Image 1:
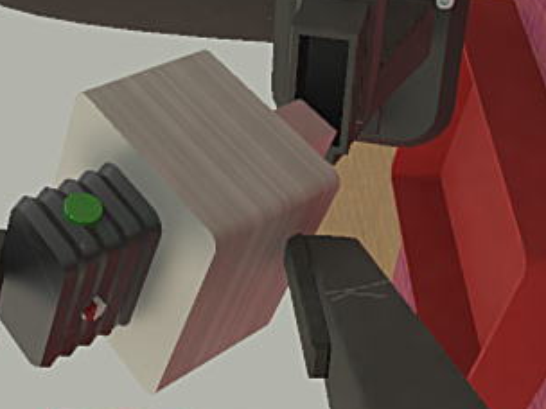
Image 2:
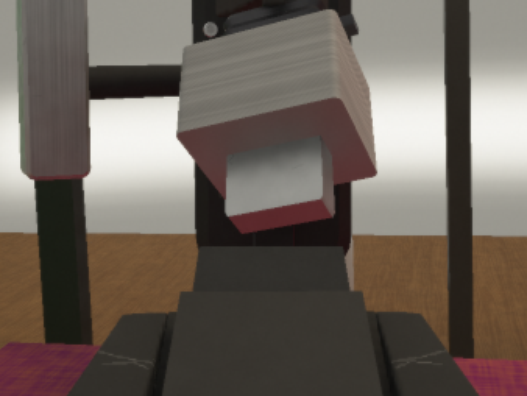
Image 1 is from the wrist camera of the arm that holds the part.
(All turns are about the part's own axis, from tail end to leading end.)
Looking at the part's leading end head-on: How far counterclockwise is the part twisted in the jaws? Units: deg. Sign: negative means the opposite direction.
20
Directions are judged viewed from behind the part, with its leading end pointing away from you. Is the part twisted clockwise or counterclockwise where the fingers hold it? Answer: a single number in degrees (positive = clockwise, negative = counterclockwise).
20
